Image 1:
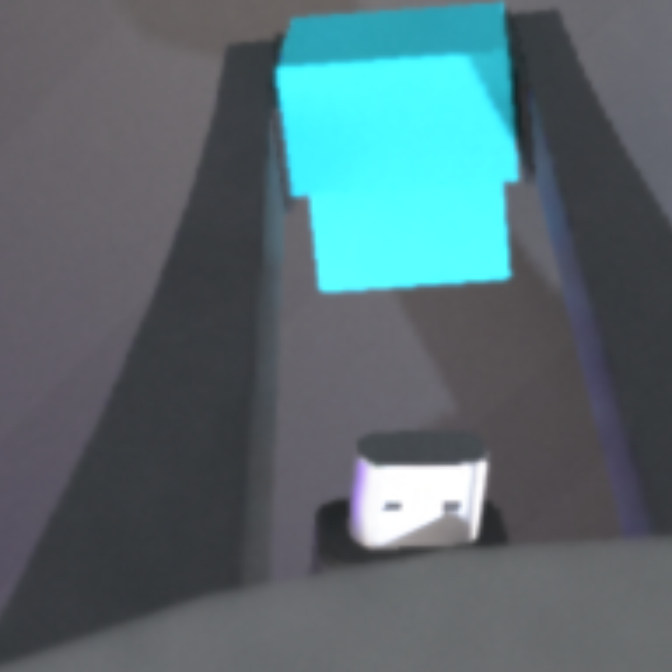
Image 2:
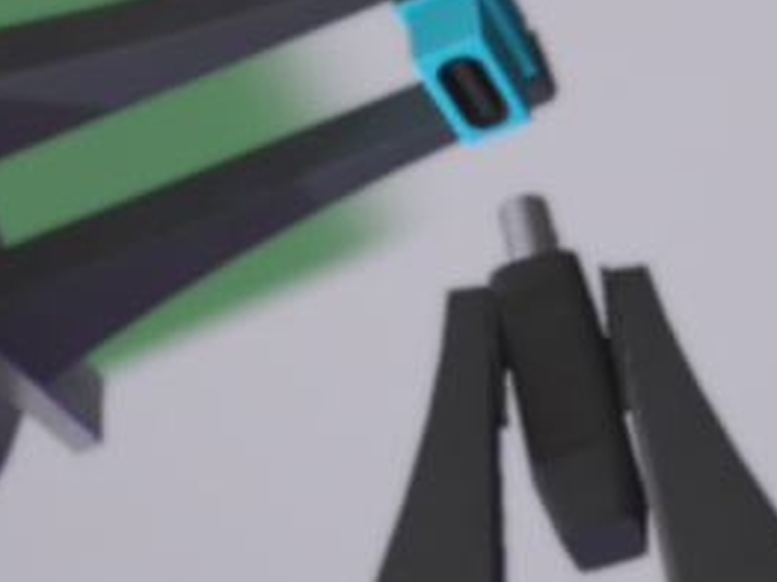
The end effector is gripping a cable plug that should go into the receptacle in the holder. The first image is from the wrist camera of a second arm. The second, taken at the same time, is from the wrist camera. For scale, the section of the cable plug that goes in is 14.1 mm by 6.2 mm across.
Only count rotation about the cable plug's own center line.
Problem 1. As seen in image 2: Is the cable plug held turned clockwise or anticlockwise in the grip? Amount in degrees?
7° anticlockwise
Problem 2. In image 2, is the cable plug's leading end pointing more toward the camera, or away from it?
away
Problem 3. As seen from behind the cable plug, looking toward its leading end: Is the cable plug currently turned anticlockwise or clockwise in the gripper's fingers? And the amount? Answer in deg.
7° anticlockwise
